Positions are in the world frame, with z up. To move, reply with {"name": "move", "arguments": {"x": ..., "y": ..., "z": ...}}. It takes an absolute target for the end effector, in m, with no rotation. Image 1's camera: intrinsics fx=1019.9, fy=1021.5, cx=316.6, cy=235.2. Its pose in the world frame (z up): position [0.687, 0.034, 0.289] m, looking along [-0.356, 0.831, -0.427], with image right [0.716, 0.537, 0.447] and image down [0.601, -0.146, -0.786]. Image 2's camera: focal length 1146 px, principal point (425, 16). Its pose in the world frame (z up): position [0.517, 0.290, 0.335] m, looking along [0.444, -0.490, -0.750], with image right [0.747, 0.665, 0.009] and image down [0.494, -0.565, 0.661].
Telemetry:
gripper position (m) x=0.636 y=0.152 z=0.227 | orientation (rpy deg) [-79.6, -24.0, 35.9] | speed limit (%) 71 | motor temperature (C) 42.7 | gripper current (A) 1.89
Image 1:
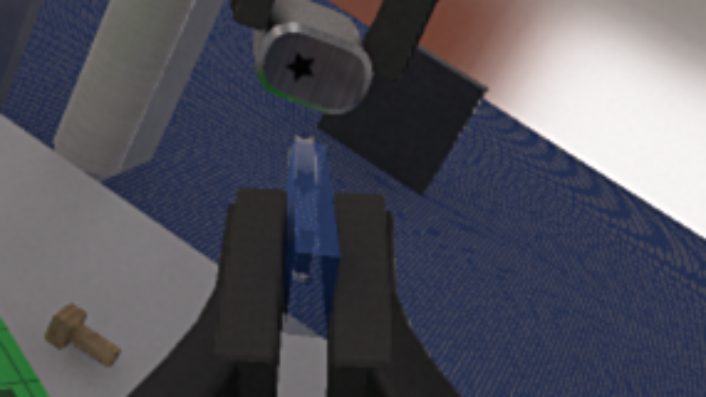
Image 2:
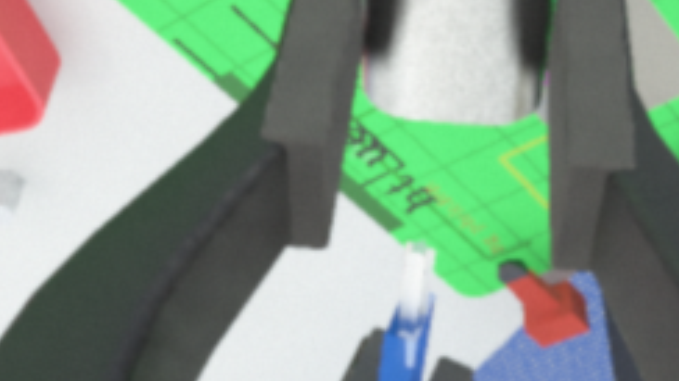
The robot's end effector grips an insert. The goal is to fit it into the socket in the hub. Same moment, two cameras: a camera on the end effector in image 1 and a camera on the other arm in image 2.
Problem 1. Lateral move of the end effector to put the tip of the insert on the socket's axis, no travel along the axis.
{"name": "move", "arguments": {"x": 0.636, "y": 0.152, "z": 0.231}}
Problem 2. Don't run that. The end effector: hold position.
{"name": "move", "arguments": {"x": 0.636, "y": 0.152, "z": 0.227}}
